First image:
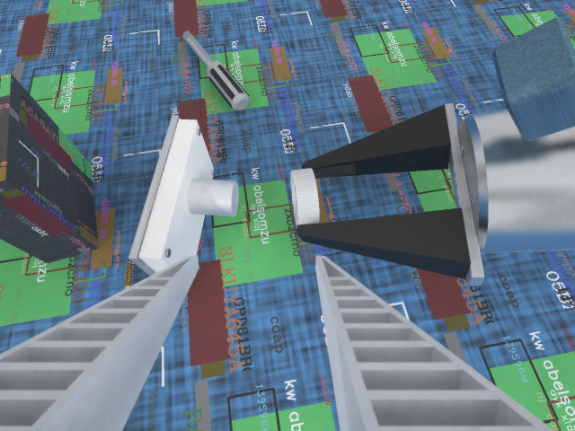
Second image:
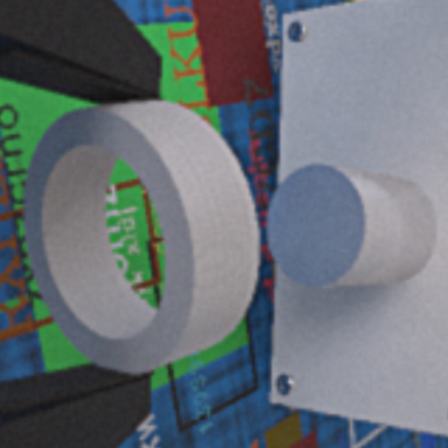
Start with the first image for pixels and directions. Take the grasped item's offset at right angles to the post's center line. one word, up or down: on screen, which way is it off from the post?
up

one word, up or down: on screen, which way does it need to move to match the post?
down

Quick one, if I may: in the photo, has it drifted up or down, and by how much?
Up, 2 mm

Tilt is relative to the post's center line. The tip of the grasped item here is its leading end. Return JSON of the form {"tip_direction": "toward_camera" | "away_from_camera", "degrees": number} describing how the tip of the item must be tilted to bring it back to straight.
{"tip_direction": "away_from_camera", "degrees": 6}

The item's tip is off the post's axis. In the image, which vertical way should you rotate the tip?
Up
